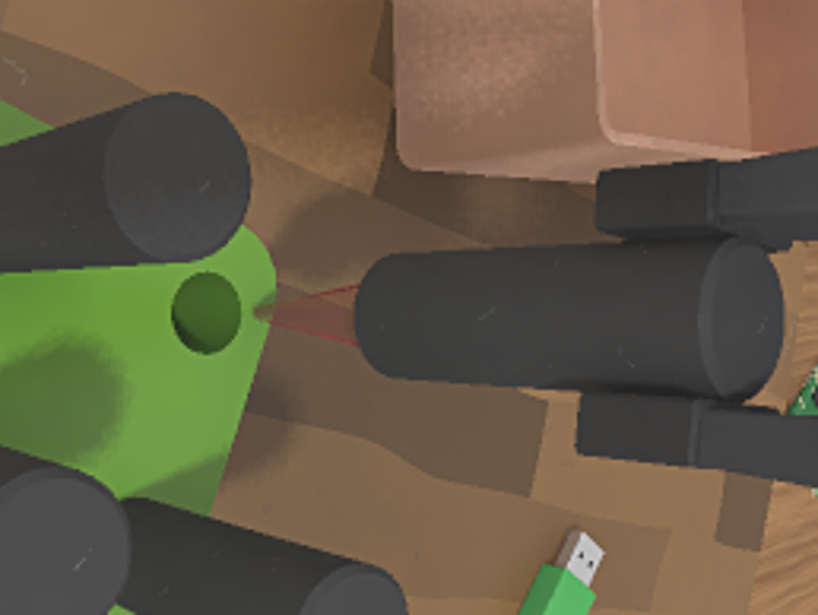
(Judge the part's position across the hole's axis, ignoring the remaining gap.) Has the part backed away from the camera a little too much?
Yes
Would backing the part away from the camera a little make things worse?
Yes
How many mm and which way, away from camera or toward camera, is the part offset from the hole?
8.6 mm away from the camera.
